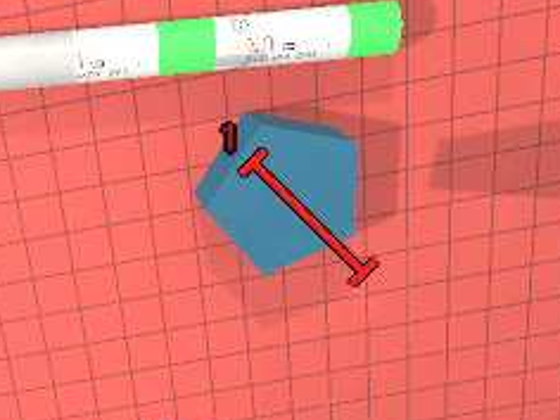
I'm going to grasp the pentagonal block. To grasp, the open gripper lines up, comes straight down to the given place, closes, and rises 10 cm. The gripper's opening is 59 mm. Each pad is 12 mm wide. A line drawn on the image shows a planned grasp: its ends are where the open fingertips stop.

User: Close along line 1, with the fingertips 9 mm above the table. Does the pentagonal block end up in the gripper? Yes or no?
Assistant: No
